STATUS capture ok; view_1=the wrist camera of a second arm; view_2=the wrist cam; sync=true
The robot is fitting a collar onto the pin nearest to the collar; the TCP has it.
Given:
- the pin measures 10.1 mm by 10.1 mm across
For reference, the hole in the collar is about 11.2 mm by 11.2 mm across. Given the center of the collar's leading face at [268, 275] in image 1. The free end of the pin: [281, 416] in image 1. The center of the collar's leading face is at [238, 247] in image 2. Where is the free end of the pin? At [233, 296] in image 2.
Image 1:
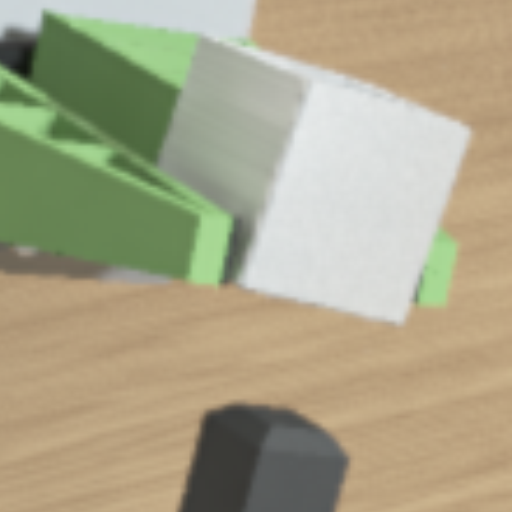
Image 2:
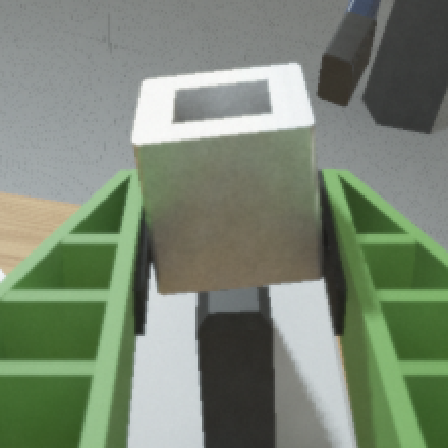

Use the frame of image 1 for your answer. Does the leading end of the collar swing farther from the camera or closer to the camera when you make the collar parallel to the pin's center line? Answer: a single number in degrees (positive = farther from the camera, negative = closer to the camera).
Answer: +0.9
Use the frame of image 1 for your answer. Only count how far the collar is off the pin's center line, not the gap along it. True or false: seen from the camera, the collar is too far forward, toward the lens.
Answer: False
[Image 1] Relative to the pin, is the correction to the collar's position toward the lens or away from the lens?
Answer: Toward the lens
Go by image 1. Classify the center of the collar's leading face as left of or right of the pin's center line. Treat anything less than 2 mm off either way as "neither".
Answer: left
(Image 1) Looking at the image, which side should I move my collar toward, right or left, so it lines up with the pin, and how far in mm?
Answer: Right, 4.5 mm
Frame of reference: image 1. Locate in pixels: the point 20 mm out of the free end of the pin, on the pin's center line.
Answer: [338, 208]
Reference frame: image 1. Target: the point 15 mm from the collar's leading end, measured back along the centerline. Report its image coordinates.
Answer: [320, 123]
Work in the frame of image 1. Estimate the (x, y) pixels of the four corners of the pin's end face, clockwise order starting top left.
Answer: [234, 402], [291, 408], [329, 432], [272, 425]
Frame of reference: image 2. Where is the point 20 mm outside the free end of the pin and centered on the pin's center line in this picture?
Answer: [227, 162]
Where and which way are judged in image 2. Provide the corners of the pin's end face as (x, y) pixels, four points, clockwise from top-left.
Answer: [208, 284], [256, 282], [258, 310], [208, 312]
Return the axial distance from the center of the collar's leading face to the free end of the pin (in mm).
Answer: 11.6 mm
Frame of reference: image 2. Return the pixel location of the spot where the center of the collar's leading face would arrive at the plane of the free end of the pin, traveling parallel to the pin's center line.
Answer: [242, 324]
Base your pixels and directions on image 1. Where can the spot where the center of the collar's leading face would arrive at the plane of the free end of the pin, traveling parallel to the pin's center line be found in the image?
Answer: [237, 393]
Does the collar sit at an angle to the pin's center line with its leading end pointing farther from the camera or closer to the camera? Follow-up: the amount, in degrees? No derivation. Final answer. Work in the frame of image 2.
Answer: closer, 1.6 degrees
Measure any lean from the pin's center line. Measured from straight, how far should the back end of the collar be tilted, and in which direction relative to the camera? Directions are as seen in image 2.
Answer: 1.6°, toward the camera
